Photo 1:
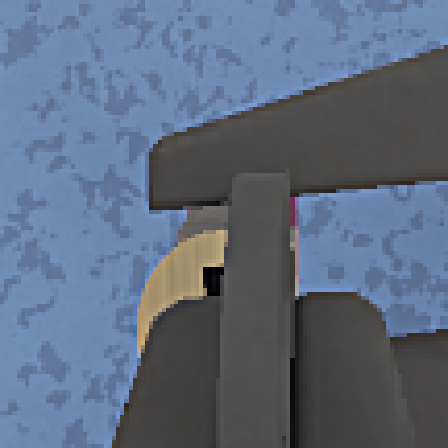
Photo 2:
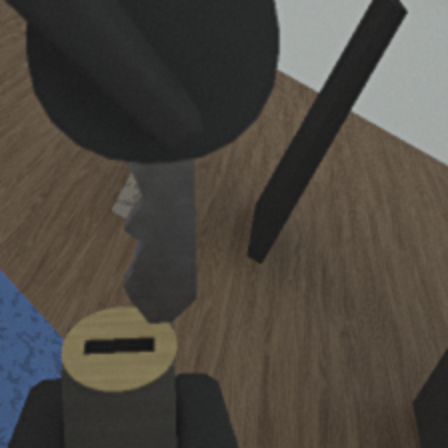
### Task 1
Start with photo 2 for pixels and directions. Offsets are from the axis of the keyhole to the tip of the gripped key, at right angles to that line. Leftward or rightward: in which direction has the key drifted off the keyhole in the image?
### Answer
Rightward

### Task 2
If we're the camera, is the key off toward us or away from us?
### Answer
toward us

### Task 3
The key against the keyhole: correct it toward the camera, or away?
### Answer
away

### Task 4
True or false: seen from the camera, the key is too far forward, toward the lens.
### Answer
True
